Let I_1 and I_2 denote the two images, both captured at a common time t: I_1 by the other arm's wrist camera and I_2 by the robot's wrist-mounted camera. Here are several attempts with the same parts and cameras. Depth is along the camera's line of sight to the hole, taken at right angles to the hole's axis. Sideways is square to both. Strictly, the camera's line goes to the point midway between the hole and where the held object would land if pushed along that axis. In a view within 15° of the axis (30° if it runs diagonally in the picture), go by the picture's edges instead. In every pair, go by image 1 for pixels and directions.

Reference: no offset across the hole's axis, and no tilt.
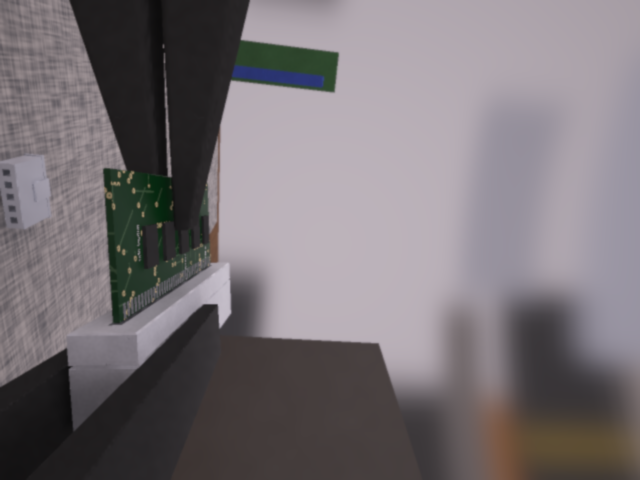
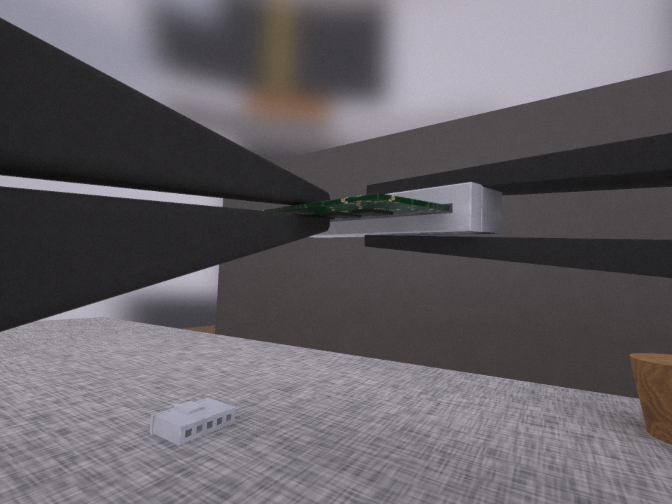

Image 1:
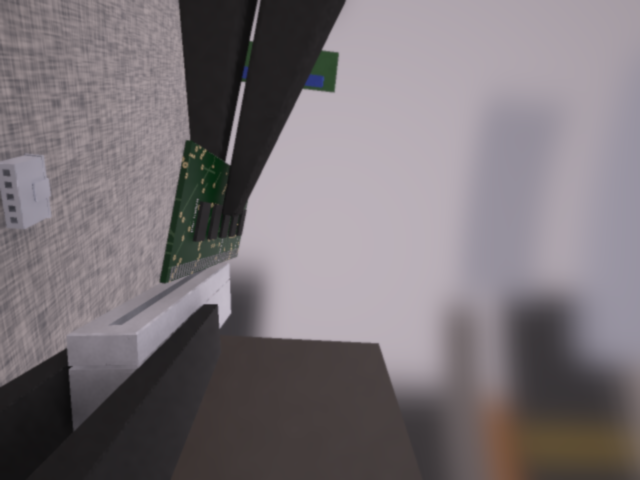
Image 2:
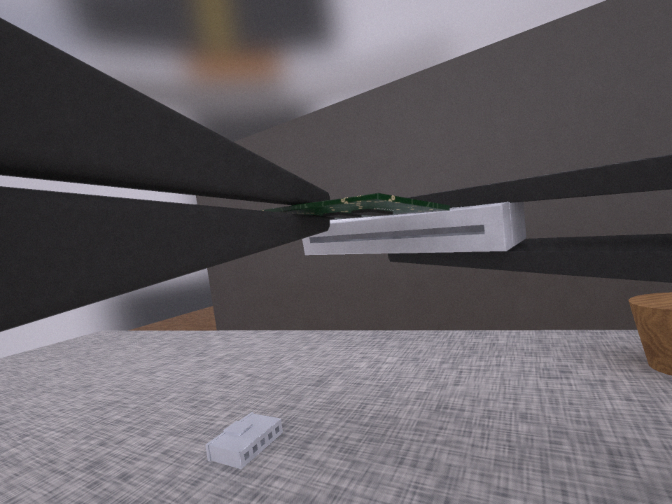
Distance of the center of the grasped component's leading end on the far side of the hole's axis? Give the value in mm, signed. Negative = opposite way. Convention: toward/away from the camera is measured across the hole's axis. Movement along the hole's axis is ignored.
+3.1

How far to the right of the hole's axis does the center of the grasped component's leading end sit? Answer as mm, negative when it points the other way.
+10.8

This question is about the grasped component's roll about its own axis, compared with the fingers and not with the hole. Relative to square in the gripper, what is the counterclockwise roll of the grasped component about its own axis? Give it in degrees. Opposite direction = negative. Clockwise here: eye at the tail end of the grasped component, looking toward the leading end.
0
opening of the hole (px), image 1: (176, 285)
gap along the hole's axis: 5.4 mm
